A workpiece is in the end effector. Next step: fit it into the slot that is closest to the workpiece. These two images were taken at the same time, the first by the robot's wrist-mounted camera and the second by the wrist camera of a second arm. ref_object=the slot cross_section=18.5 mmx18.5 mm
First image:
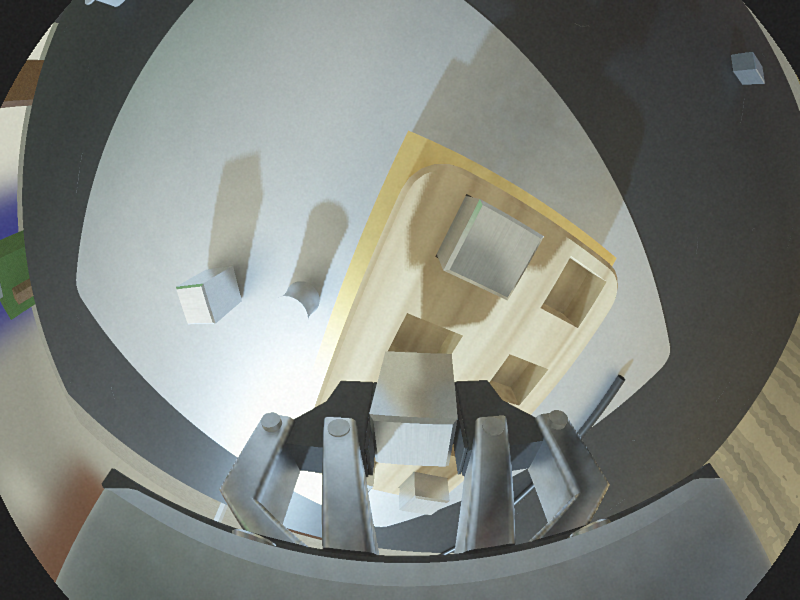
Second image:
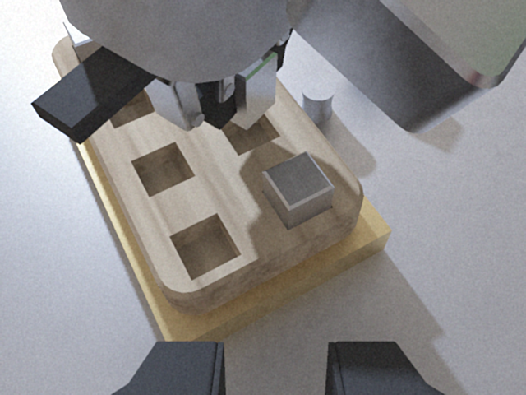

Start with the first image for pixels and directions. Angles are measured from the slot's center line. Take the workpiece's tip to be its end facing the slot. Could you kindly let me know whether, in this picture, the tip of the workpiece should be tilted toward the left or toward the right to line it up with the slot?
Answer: The tip should be tilted toward the left.
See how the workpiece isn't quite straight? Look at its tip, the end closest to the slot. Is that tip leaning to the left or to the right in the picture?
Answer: Right
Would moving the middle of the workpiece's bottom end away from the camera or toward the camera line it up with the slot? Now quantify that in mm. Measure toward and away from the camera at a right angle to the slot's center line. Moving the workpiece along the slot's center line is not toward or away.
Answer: 3.1 mm toward
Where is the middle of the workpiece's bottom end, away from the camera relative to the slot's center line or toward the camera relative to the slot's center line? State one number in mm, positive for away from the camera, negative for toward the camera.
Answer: 3.1
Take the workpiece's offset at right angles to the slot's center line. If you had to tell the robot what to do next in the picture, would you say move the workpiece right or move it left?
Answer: I'd say move it right.
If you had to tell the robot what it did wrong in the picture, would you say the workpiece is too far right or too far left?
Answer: I'd say it's too far left.
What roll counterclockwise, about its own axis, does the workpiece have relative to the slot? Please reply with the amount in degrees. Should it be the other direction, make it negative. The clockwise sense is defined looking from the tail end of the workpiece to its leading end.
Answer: 24
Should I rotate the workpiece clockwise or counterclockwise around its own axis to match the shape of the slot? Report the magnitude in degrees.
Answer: 24 degrees clockwise
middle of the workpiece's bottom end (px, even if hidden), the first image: (417, 376)
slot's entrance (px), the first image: (422, 348)
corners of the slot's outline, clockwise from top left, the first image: (406, 312), (463, 335), (435, 379), (382, 361)
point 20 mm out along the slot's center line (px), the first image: (425, 393)
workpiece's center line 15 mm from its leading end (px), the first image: (414, 414)
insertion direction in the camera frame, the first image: [0.00, -0.40, 0.92]
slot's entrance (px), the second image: (248, 129)
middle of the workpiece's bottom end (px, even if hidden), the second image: (242, 107)
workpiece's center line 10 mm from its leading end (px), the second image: (242, 87)
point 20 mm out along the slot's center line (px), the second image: (245, 94)
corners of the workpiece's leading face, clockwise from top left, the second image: (213, 110), (239, 87), (271, 104), (246, 129)
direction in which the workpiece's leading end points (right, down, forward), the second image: [-0.01, 0.57, 0.82]
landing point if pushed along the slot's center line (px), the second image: (244, 123)
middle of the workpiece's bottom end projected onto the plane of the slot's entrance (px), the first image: (416, 357)
